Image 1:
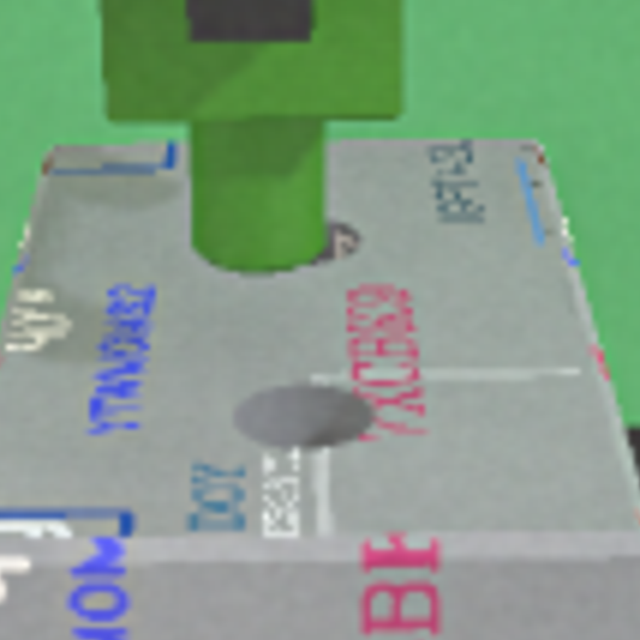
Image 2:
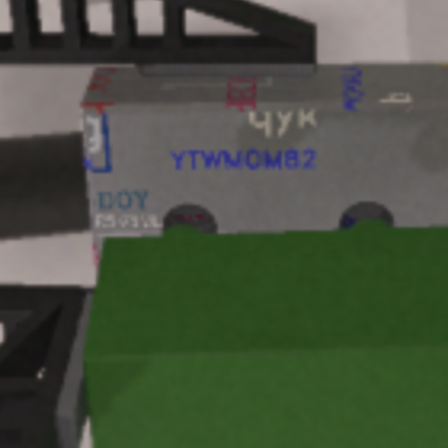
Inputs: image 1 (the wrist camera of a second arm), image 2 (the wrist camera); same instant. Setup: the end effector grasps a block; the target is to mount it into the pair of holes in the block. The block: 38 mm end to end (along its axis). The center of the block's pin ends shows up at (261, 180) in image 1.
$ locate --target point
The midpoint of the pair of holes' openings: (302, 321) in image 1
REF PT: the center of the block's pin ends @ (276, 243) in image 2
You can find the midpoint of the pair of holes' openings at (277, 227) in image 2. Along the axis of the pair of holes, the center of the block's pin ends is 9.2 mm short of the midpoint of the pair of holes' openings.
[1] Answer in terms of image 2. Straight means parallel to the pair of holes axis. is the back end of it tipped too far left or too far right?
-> right
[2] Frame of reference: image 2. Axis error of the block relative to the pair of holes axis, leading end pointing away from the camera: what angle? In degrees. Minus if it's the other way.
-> 0
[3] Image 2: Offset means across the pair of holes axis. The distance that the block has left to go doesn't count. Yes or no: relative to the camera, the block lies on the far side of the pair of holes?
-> No
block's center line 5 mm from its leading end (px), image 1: (260, 97)
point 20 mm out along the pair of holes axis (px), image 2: (276, 299)
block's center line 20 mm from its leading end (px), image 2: (283, 321)
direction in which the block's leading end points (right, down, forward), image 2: [-0.03, -0.45, 0.89]
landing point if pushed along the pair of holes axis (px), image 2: (277, 213)
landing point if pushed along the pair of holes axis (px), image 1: (264, 322)
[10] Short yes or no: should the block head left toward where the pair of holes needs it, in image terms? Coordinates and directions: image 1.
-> No
